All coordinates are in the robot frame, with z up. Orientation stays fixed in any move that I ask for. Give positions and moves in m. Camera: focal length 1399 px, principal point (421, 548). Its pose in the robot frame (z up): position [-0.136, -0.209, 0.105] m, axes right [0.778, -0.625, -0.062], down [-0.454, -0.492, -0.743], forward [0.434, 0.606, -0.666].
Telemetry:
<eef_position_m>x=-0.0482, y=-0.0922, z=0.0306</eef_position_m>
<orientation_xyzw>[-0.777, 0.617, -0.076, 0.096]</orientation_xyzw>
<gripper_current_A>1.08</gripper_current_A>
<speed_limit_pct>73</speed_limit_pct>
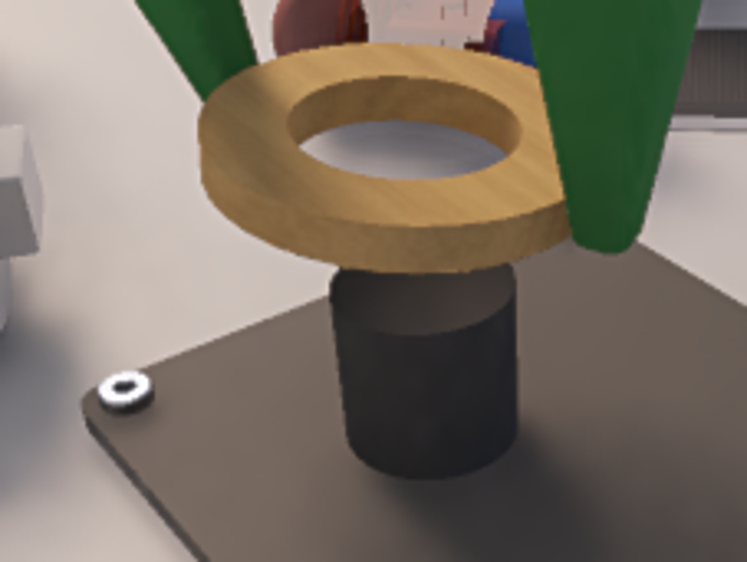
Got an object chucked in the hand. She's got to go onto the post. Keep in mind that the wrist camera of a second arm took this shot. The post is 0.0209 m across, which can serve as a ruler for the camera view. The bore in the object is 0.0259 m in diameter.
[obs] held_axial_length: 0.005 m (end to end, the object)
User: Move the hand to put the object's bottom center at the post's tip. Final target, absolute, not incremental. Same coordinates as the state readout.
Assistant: x=-0.0529, y=-0.1005, z=0.0217

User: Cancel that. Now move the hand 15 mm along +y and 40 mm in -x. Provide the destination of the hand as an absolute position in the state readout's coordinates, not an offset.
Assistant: x=-0.0882, y=-0.0772, z=0.0306

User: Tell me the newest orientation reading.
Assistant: [-0.777, 0.617, -0.076, 0.096]
